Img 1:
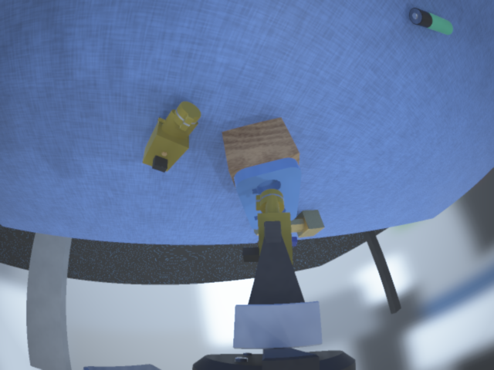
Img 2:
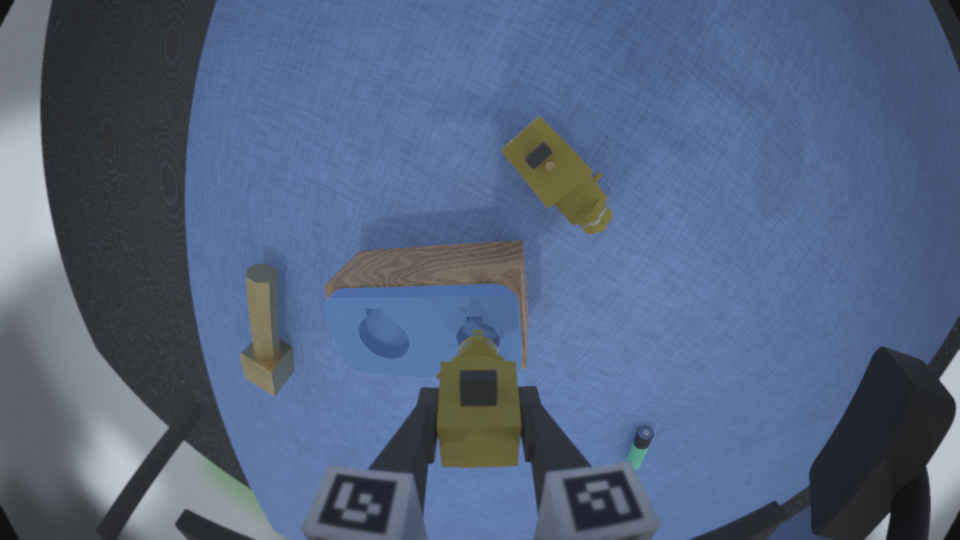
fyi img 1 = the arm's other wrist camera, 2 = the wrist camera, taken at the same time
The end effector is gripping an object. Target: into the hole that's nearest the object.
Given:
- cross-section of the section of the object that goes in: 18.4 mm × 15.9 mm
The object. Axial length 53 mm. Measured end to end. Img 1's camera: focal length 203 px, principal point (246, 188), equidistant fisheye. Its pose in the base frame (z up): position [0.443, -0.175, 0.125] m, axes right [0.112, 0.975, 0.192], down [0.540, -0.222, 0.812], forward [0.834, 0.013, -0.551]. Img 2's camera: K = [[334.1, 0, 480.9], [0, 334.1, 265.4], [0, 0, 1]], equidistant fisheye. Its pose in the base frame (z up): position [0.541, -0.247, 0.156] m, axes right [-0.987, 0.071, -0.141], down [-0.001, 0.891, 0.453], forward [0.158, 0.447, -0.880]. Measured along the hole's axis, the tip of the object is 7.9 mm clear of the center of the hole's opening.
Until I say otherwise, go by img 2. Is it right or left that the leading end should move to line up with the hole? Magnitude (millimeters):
Left, 1 mm
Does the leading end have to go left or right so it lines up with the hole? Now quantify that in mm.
Left, 1 mm
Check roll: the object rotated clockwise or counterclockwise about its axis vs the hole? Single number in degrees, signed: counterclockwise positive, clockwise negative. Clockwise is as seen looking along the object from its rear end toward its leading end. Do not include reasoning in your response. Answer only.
-6
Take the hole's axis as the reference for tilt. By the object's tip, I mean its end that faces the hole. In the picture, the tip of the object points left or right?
left
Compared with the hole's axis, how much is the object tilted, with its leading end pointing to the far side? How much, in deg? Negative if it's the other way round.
14
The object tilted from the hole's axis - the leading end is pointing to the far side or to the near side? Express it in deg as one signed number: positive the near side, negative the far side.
-14
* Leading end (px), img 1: (271, 196)
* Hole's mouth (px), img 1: (268, 187)
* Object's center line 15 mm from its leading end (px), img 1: (272, 214)
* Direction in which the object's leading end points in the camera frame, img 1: [0.03, -0.74, 0.67]
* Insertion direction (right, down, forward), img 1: [-0.19, -0.81, 0.55]
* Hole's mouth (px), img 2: (477, 339)
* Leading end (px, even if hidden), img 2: (478, 352)
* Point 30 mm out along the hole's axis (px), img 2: (465, 393)
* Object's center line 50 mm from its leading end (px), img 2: (479, 440)
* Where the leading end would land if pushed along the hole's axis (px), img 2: (480, 339)
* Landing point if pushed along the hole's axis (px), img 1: (268, 186)
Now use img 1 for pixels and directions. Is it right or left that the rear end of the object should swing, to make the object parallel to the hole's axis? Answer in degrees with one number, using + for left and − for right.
-10
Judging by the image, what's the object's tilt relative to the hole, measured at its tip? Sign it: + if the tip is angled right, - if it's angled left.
10°
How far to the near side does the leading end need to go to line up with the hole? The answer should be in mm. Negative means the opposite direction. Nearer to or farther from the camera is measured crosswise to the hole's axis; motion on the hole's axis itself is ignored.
-1
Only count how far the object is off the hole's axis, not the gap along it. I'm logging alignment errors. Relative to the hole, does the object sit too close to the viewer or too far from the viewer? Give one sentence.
It sits too close to the viewer.
